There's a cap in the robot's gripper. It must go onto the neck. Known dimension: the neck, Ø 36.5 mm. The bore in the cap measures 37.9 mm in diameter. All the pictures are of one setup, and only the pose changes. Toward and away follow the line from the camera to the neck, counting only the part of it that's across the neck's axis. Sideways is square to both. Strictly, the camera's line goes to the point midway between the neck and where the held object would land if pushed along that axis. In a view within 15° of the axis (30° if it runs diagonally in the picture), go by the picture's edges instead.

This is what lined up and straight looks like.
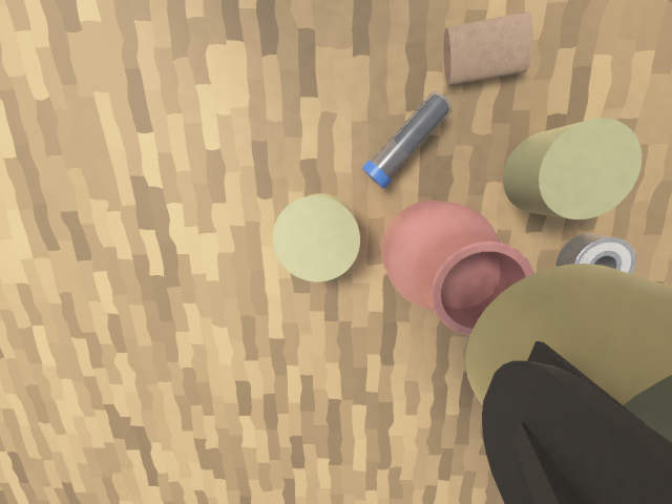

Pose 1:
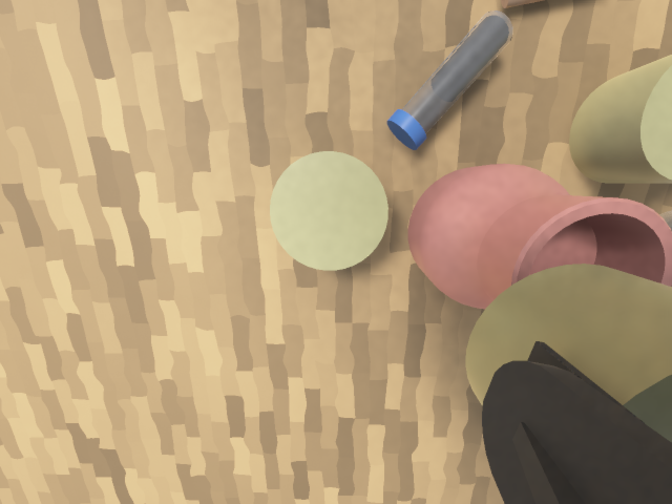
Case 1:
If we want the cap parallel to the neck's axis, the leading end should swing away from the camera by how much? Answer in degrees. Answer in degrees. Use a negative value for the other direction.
0.0
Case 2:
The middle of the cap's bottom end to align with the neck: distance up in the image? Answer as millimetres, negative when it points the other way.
18.2
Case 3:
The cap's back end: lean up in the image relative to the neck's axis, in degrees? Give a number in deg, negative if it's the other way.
0.1
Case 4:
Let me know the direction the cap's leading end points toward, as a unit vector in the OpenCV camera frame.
[0.04, -0.25, 0.97]
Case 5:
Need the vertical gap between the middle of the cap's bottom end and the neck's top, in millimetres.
5.0
